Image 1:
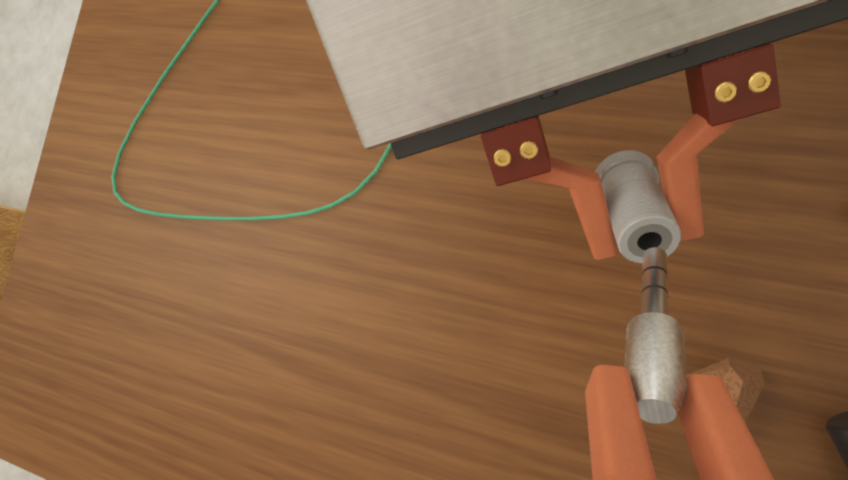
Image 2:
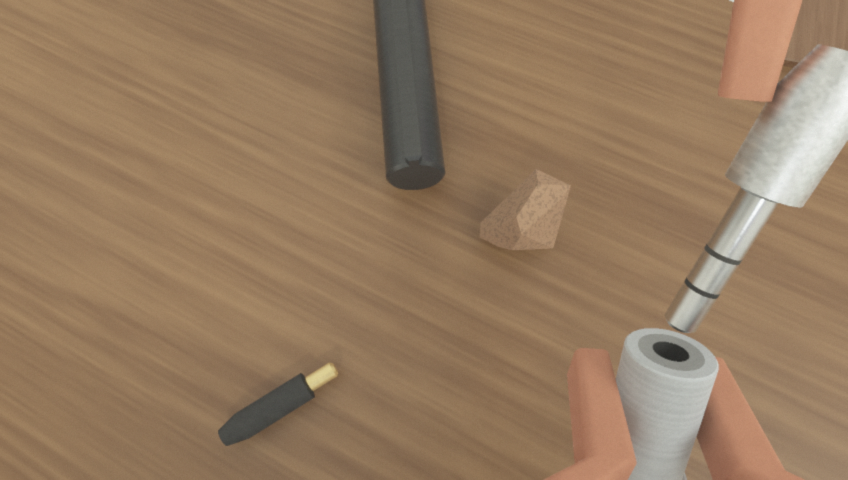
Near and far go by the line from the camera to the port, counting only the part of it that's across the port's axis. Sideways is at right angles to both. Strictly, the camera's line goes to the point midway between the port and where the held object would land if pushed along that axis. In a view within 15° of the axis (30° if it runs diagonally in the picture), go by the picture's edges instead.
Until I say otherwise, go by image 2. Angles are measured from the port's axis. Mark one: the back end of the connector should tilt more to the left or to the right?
left
